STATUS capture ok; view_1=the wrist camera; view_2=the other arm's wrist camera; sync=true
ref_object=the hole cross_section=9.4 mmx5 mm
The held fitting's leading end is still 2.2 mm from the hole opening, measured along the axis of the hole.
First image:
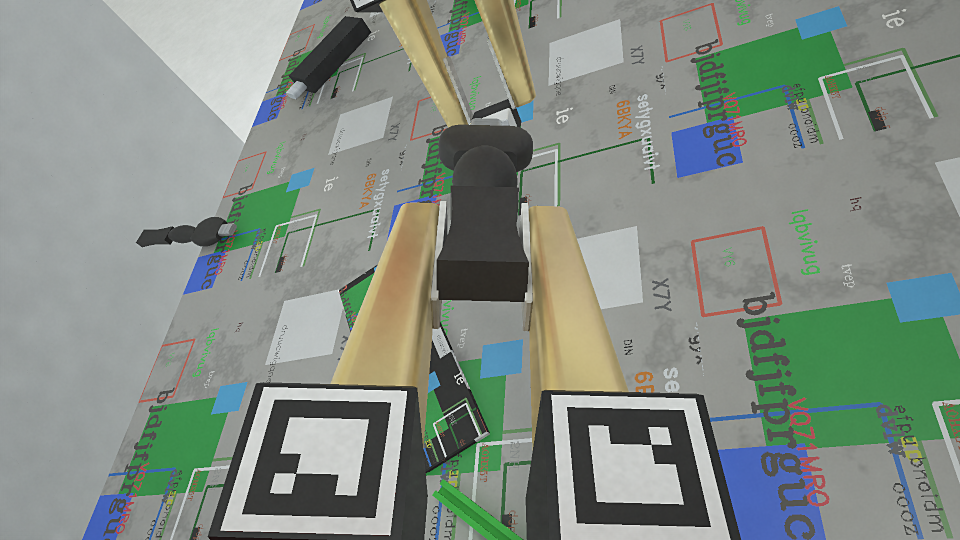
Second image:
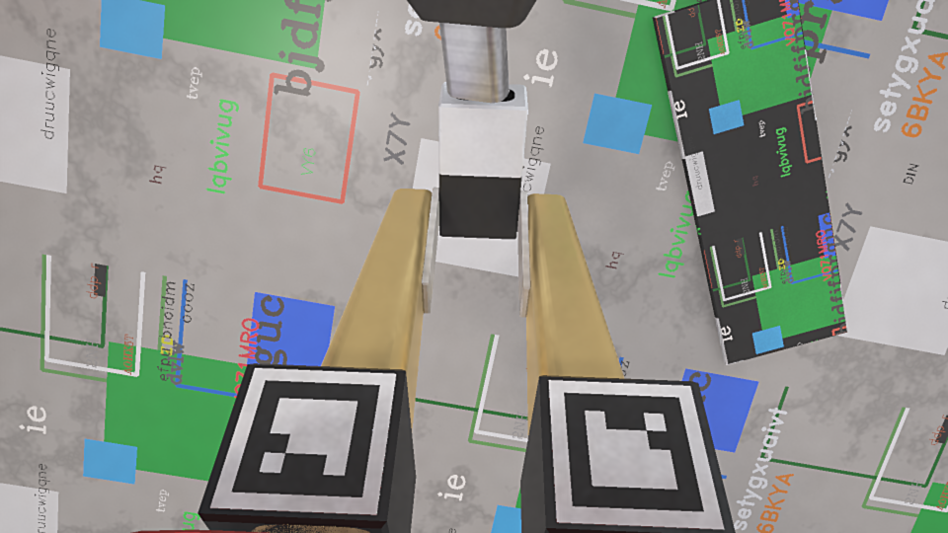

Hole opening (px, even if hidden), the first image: (491, 140)
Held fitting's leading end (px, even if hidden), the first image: (486, 126)
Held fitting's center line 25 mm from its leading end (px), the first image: (485, 148)
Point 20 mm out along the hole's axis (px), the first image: (484, 164)
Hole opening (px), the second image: (483, 93)
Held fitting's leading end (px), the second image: (478, 93)
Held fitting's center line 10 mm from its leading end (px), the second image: (472, 23)
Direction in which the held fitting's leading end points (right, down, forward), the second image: [0.08, 0.75, 0.65]
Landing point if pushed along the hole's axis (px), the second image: (477, 108)
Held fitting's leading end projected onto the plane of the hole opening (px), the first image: (486, 123)
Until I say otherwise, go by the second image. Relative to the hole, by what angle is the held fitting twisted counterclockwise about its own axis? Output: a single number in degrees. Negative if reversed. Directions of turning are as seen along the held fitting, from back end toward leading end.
-24
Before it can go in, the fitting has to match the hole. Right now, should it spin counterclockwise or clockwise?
counterclockwise
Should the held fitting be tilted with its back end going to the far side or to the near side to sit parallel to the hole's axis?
Far side
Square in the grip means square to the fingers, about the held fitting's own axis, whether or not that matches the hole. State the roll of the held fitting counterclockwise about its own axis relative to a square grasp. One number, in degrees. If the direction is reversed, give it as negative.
0
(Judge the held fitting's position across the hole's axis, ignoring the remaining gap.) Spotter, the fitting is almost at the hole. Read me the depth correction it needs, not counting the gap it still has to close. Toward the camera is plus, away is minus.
-5.0 mm
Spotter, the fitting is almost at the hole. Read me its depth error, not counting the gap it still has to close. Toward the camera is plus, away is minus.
+5.0 mm
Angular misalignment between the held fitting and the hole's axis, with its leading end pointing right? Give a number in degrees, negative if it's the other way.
6
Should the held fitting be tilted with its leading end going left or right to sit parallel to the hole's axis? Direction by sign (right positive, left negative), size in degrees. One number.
-6
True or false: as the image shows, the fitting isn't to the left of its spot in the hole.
False
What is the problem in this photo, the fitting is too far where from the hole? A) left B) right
A
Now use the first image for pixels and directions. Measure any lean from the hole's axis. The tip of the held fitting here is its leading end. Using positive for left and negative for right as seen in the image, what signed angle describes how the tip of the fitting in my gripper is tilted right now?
4°
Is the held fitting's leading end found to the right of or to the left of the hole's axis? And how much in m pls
0.0026 m left
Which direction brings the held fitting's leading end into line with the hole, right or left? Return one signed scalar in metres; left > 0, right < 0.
-0.0026
